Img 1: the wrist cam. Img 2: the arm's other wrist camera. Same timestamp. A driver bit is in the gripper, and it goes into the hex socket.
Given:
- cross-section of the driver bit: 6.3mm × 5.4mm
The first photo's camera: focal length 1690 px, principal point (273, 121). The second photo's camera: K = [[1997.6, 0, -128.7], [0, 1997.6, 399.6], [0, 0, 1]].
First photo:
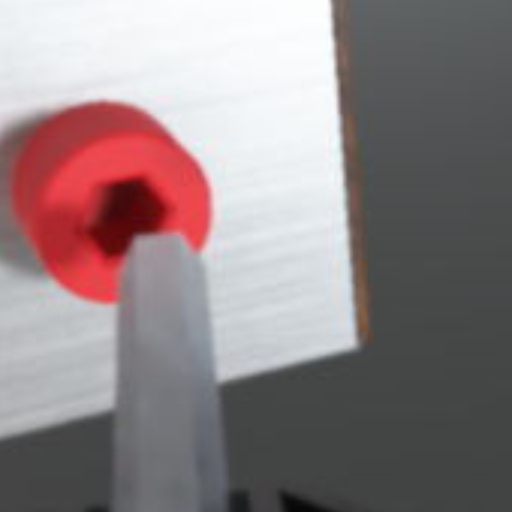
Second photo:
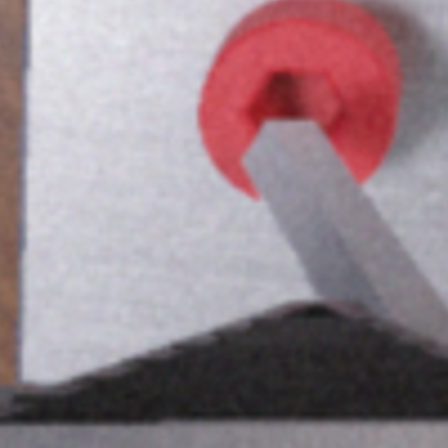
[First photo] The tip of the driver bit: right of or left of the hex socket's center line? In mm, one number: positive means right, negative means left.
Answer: -0.1
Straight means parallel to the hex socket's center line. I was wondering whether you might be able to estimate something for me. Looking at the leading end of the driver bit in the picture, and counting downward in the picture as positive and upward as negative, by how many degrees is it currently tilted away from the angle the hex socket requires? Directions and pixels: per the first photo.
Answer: -2°
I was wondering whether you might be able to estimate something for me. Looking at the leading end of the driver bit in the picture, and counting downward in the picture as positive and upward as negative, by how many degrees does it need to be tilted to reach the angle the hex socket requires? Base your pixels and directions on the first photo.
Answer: +2°
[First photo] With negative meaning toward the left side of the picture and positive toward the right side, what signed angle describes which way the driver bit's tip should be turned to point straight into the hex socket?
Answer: -16°
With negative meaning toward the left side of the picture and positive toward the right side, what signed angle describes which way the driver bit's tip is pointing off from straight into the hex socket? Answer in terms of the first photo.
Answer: +16°
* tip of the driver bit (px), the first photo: (161, 267)
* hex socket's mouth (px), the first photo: (126, 220)
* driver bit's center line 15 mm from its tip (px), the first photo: (165, 367)
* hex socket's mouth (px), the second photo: (295, 116)
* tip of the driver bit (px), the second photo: (286, 158)
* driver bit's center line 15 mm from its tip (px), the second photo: (334, 234)
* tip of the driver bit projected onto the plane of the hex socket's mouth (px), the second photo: (297, 117)
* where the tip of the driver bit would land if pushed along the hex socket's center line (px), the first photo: (124, 220)
